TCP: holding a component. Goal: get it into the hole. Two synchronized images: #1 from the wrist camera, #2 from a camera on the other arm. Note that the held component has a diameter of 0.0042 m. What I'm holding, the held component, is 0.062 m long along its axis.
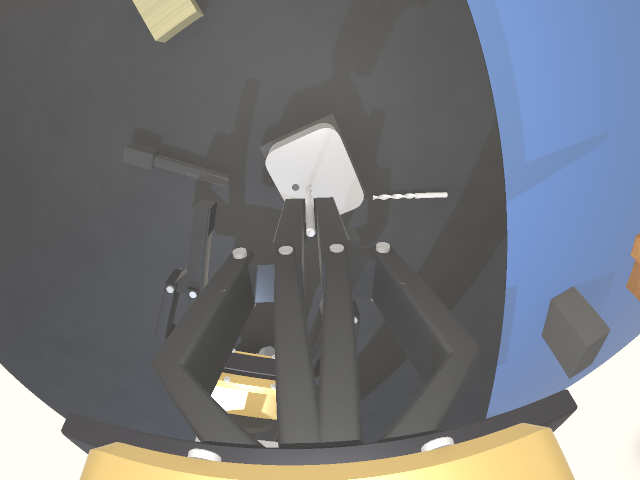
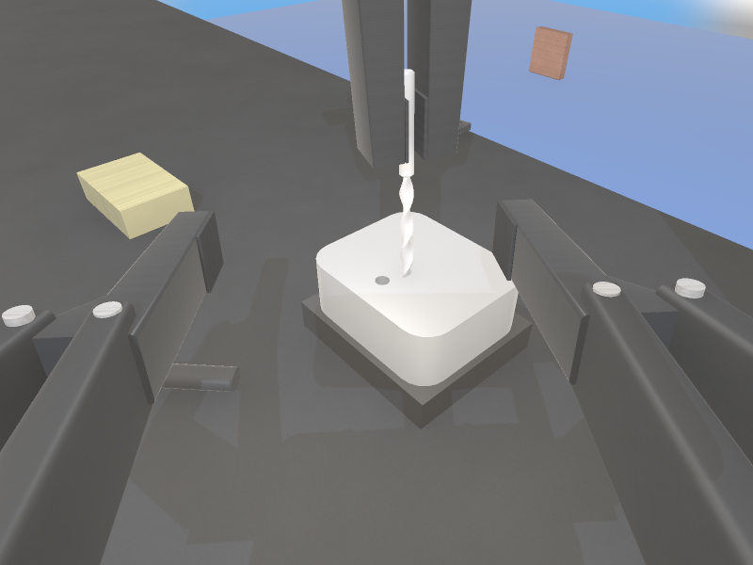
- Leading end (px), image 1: (308, 186)
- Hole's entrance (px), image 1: (295, 187)
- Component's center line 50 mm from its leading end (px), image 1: (310, 220)
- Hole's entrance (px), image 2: (382, 280)
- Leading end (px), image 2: (406, 274)
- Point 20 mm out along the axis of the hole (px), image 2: (382, 226)
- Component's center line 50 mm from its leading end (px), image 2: (406, 119)
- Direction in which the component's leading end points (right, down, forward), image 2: [0.04, 0.80, 0.60]
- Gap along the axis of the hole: 0.2 mm
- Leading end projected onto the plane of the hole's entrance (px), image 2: (406, 274)
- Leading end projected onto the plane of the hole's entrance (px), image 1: (308, 186)

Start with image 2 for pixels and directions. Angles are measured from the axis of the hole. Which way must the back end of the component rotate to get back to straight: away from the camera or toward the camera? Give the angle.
Toward the camera, 1.9°

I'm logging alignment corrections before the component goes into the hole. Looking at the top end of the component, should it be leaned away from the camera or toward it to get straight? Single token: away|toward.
toward

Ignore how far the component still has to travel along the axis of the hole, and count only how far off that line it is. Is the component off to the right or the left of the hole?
It's off to the right.

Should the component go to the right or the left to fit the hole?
It should go to the left.

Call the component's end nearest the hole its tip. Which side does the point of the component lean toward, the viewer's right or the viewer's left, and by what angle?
The viewer's right, 1.5°

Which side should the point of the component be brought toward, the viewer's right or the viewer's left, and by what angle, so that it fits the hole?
The viewer's left, 1.5°

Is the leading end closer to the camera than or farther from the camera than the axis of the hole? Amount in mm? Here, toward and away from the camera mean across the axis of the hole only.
Farther, 3.2 mm
